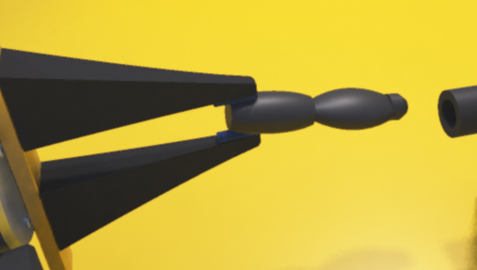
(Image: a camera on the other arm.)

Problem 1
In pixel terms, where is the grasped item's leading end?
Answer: (404, 106)
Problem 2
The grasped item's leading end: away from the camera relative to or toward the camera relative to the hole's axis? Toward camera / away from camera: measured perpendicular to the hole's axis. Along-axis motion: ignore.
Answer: away
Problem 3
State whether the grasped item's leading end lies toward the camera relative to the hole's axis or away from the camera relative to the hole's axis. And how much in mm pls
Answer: away, 5 mm
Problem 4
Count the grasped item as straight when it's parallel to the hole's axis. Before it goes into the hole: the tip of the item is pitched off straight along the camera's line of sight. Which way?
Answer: Away from the lens
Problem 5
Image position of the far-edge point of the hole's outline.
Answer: (442, 114)
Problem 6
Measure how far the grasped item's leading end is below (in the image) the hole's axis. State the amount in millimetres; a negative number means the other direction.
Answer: -6
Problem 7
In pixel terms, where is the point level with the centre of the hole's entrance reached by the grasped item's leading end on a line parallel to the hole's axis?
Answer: (441, 100)
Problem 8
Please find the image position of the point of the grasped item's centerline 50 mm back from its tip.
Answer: (294, 111)
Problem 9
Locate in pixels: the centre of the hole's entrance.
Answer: (448, 114)
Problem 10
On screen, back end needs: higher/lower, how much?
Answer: Lower, 6°
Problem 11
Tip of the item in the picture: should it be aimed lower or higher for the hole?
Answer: higher
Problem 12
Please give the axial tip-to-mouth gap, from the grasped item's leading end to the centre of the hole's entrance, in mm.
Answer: 18 mm
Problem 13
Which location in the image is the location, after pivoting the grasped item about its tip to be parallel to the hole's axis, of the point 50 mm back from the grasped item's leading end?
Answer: (293, 124)
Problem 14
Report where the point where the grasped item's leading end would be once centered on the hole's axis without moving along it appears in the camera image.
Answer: (411, 120)
